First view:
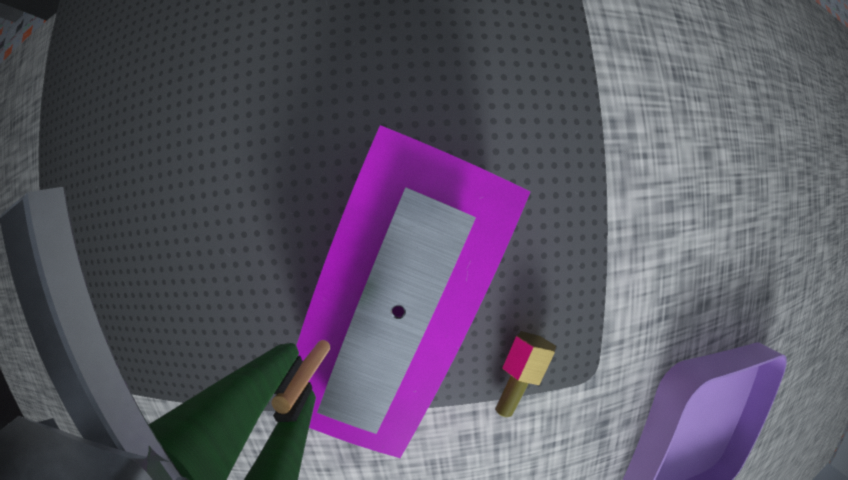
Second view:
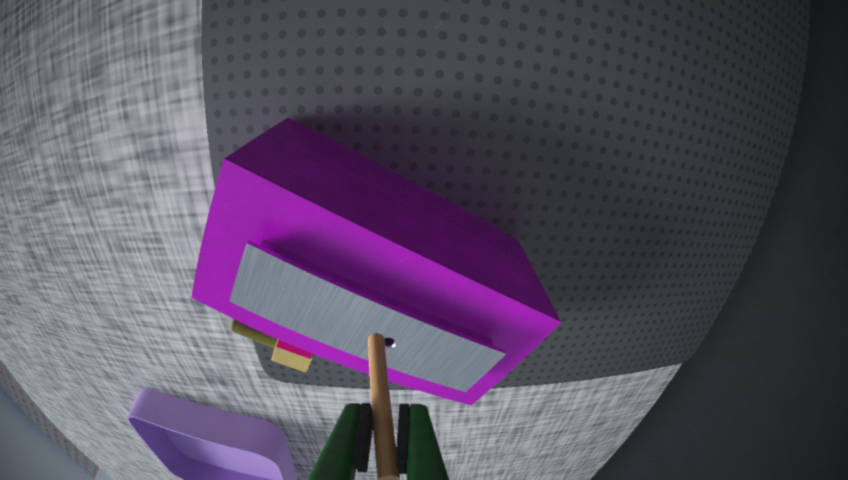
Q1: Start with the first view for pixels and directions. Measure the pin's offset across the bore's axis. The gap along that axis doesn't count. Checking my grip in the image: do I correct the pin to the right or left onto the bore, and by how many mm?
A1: Right, 21.3 mm
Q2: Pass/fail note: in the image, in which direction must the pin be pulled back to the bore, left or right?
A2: Right
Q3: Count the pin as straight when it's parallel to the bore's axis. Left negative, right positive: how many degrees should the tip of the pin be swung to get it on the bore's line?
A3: -3°
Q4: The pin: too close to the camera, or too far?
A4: Too far
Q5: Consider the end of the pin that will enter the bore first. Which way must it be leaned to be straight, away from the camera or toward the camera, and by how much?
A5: Toward the camera, 5°
